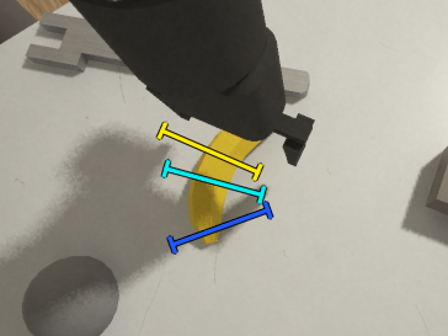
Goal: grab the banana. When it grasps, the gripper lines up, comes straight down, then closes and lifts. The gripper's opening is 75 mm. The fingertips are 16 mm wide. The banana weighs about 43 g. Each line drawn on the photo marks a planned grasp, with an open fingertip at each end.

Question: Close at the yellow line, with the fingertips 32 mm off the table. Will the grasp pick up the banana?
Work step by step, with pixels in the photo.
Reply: Open fingertips: (162, 130) and (257, 172)
Way in: clear.
Between the pads: nothing. They close 7 mm short of it.
Answer: No.
